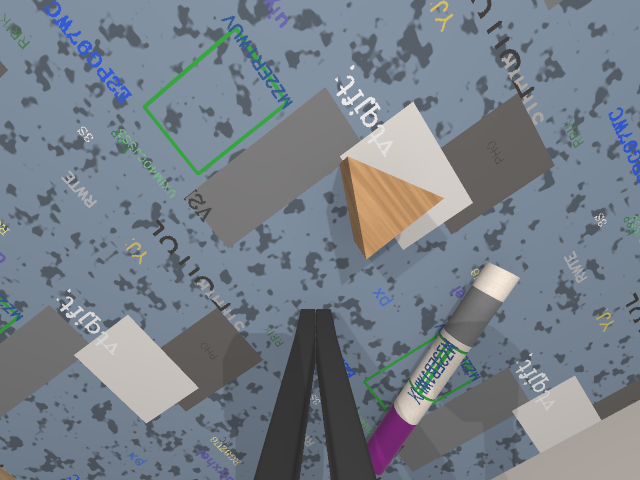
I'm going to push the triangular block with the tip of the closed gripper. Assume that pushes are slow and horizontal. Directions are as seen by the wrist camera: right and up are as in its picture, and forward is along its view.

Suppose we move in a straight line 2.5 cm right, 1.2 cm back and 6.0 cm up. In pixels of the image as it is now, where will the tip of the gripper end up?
(365, 210)

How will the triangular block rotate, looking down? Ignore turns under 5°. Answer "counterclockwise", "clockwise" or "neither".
counterclockwise
